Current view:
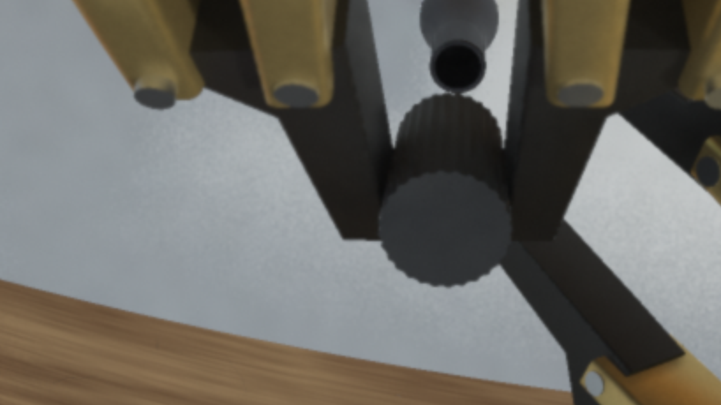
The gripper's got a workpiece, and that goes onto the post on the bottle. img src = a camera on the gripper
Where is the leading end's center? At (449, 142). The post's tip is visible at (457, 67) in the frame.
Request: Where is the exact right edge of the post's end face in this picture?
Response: (486, 68)
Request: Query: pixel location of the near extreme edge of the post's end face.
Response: (458, 39)
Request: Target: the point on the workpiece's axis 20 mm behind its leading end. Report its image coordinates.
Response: (446, 196)
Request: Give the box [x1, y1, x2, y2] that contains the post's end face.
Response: [429, 39, 486, 93]
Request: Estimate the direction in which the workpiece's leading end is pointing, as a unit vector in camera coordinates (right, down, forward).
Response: [0.00, -0.43, 0.90]
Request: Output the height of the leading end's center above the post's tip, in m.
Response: 0.0307 m
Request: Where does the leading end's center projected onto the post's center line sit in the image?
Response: (456, 122)
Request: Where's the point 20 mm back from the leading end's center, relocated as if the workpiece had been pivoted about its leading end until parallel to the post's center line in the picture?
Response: (447, 195)
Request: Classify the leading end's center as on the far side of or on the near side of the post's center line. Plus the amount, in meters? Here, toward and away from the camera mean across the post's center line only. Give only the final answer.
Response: far side, 0.0037 m
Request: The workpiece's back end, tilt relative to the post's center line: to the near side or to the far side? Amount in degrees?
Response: 0°
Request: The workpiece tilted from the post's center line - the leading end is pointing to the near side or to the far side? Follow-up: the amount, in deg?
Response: 0°
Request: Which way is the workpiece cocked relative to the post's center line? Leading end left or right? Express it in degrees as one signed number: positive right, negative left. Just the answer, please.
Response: 0
